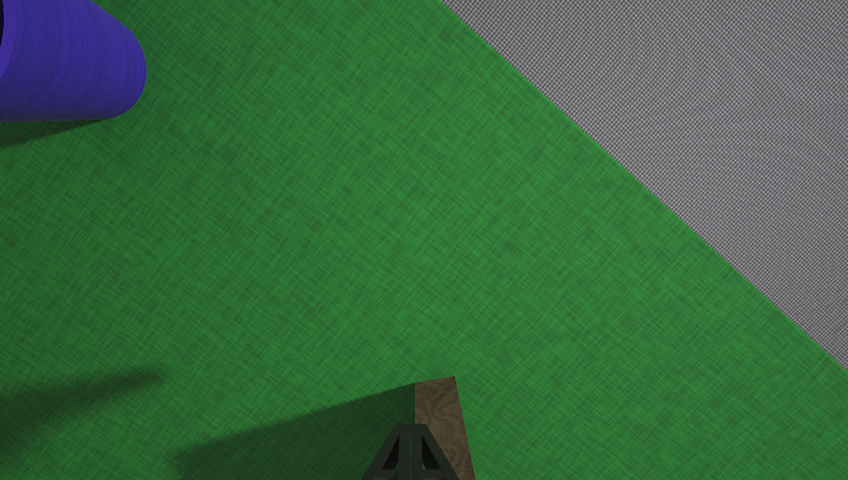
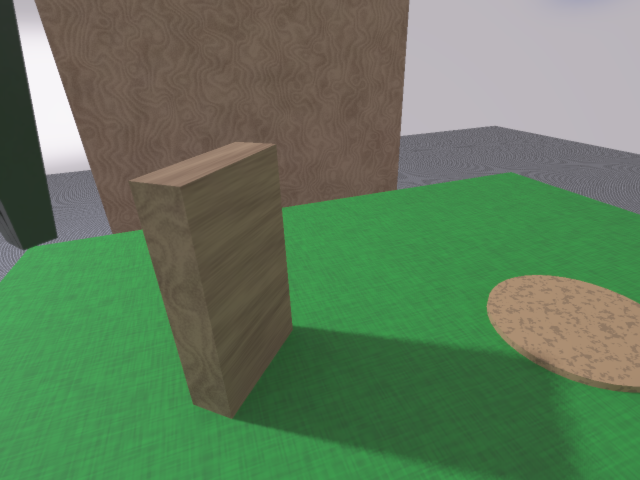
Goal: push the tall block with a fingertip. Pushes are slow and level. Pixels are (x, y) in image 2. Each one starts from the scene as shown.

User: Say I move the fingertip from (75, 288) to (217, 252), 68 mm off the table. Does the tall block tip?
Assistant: Yes.

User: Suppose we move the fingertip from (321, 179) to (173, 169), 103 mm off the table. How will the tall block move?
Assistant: It starts to tip over.
